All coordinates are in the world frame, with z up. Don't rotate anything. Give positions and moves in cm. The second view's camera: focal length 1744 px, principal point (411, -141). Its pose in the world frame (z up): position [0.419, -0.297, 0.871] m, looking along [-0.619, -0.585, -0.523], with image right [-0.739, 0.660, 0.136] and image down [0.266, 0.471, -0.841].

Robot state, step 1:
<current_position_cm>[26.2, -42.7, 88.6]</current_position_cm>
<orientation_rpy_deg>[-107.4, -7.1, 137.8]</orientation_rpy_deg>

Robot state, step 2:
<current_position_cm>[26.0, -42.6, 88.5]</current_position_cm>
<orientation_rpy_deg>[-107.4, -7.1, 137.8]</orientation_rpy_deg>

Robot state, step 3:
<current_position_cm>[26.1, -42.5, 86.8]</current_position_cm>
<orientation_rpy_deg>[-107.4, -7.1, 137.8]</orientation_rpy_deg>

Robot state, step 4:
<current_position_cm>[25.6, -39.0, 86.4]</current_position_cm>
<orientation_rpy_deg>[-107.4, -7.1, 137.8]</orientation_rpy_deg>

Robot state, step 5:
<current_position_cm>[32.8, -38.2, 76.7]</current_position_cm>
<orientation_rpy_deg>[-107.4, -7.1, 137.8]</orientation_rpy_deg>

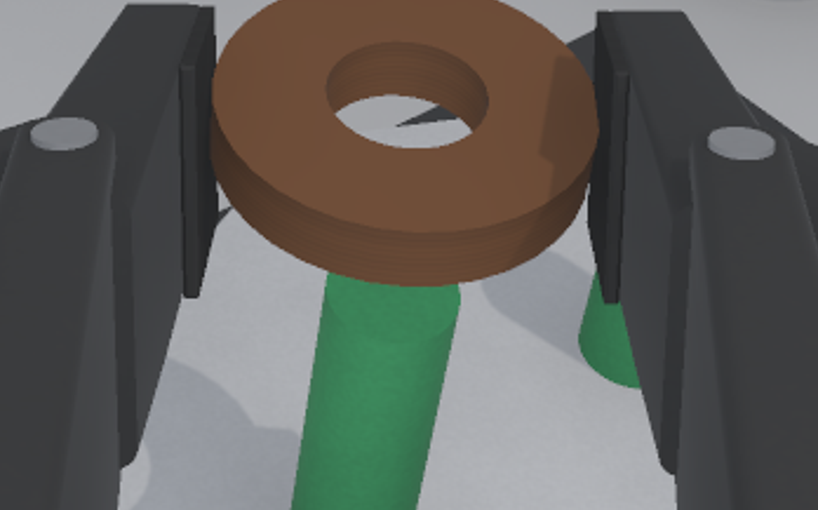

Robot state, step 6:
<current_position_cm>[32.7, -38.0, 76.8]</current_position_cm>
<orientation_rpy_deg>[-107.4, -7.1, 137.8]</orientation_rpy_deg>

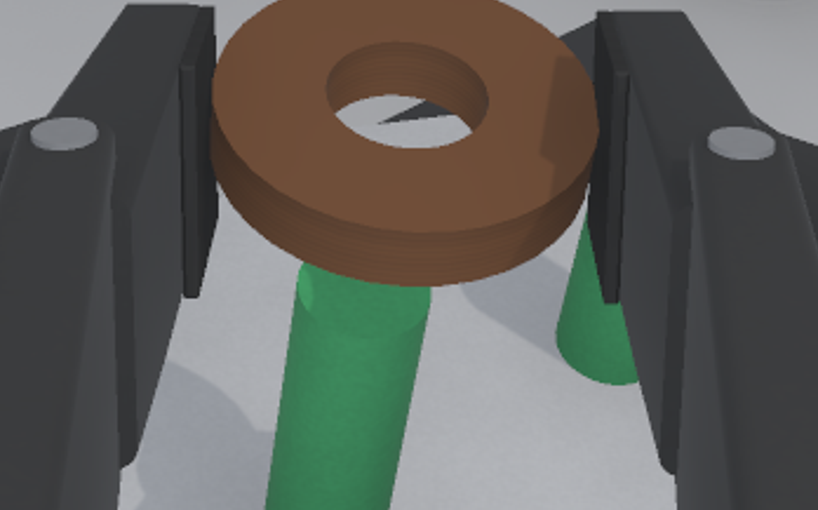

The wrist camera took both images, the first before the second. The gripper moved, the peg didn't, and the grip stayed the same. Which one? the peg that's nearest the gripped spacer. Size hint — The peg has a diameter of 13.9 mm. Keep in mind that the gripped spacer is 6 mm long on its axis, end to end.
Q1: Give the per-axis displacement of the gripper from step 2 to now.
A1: [6.7, 4.6, -11.7]
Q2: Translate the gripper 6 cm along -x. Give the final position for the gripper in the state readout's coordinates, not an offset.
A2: [26.7, -38.0, 76.8]
